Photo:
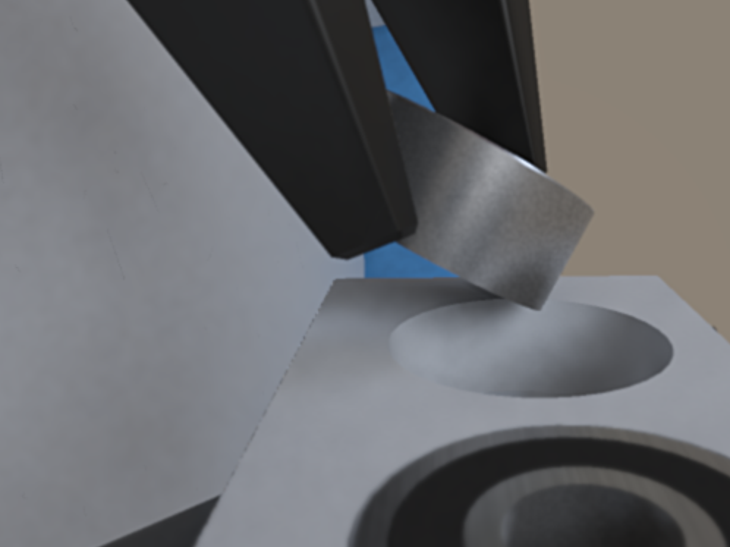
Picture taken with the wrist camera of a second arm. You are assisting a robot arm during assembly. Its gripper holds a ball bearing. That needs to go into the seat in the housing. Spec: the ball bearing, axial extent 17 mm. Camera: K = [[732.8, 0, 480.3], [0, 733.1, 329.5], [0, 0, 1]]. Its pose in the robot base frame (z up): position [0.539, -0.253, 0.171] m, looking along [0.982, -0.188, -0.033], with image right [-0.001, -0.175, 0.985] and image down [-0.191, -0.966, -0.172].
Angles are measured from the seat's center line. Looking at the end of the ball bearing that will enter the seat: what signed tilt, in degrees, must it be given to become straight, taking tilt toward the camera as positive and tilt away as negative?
-11°
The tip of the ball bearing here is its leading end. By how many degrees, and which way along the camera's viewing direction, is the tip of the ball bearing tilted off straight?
11° toward the camera
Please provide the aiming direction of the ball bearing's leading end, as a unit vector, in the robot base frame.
[-0.04, -0.78, -0.62]
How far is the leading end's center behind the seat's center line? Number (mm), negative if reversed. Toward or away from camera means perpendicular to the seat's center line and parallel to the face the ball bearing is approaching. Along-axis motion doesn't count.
13.6
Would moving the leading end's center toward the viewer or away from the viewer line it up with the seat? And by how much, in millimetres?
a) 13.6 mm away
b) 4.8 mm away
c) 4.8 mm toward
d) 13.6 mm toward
d
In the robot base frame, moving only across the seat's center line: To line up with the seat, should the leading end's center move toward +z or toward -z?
+z
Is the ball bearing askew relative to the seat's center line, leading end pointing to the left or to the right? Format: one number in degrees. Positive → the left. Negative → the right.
28
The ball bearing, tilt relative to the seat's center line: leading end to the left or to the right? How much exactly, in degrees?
28° left
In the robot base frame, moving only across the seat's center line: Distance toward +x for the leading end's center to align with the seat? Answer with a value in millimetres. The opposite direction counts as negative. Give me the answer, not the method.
-13.4
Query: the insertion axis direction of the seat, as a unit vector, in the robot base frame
[0.14, -0.97, -0.18]
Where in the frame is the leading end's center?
(428, 248)
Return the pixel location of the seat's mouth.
(529, 339)
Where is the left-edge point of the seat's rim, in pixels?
(388, 339)
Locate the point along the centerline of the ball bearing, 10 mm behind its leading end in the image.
(458, 192)
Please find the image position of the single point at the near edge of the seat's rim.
(540, 398)
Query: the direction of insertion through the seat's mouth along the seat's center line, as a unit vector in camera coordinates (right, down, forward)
[0.00, 0.94, 0.33]
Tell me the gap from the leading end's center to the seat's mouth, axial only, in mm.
10.2
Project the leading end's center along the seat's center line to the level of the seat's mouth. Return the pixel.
(429, 310)
